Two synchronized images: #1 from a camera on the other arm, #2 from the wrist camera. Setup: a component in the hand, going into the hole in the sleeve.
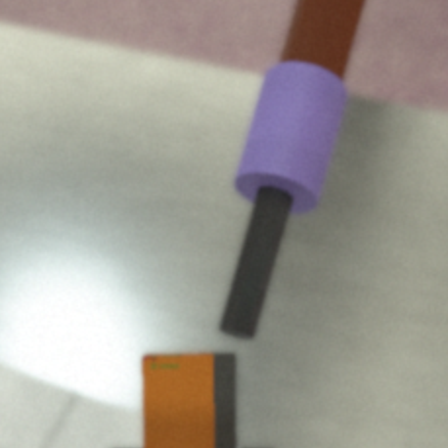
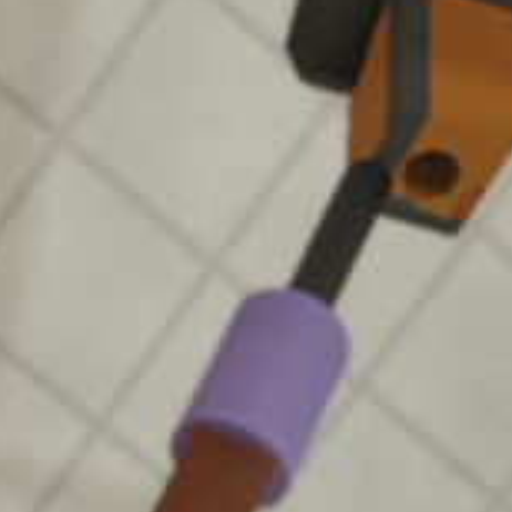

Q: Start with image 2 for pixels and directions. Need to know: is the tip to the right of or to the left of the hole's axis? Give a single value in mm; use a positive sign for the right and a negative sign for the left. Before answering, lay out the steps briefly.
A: Tip at (368, 178), hole at (429, 175)
Gap along the axis ≈ 1.8 mm
Pushed straight in, it lands at (369, 160)
Its miss has a component of 61.0 px to the left
Scale that way ≈ 15.18 px/mm
Offset = 61.0 / 15.18 = 4.0 mm
So: -4.0
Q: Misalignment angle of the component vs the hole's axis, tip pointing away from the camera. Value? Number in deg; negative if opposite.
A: -3
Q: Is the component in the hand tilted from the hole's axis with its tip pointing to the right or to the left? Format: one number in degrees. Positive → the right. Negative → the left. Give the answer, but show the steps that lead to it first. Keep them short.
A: Tip at (368, 178)
20 mm back along its center line: (254, 412)
If it were straight, that would be at (362, 409)
The difference has a component of 109.6 px to the left
At about 16.12 px/mm, that's 109.6 / 16.12 = 6.8 mm
Its back end leans asin(6.8 / 20) = 20° that way, so its tip points to the right
So: 20
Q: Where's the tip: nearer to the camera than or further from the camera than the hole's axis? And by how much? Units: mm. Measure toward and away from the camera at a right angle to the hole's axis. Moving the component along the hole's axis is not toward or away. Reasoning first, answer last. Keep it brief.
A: Image 2: tip at (368, 178), hole at (429, 175)
Image 1: tip at (235, 334), hole at (189, 353)
Let g be the gap along the axis, d the offset away from image 2's camera, and s the offset to the right in image 2
s ≈ -4.0 mm
In image 2 it looks -0.2 mm out along the axis: 0.66 g + 0.75 d + 0.02 s = -0.2
In image 1 it looks 1.8 mm out along the axis: 1.0 g + 0.03 d - 0.01 s = 1.8
Solving: g = 1.8 mm, d = -1.8 mm
So: 1.8 mm nearer
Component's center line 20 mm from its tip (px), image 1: (292, 132)
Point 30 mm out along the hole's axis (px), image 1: (184, 9)
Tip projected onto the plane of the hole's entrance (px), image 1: (235, 353)
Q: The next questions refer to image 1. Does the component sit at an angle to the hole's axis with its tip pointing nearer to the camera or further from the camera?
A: Nearer
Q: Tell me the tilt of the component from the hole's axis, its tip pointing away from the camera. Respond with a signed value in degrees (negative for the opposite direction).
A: -12
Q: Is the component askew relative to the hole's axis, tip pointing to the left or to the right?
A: Left
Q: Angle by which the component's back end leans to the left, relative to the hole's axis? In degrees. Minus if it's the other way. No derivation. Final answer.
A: -16
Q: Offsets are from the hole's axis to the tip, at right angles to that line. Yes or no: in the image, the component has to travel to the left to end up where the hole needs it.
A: Yes
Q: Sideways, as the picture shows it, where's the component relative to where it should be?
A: Too far right
